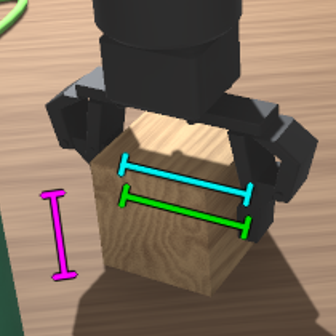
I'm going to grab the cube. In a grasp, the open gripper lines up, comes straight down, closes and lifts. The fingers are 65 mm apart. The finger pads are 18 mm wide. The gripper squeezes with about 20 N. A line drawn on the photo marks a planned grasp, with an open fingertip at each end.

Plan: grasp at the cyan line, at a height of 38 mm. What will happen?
It's held firmly, and lifts cleanly.
